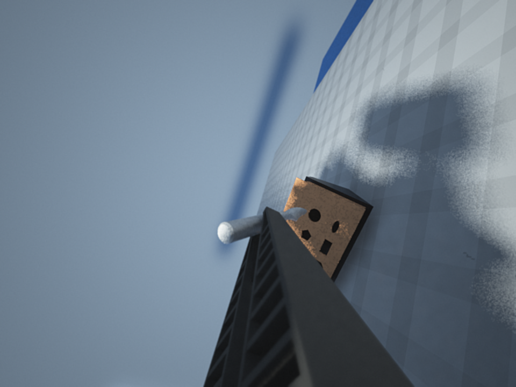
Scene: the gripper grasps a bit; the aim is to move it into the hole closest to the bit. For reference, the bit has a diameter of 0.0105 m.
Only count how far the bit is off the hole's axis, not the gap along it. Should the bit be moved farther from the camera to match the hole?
Yes

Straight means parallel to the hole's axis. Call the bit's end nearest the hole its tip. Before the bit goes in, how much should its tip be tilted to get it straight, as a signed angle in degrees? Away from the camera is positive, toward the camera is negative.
-2°

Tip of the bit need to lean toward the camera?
Yes

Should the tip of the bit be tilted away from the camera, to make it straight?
No

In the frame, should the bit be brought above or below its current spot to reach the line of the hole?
Below
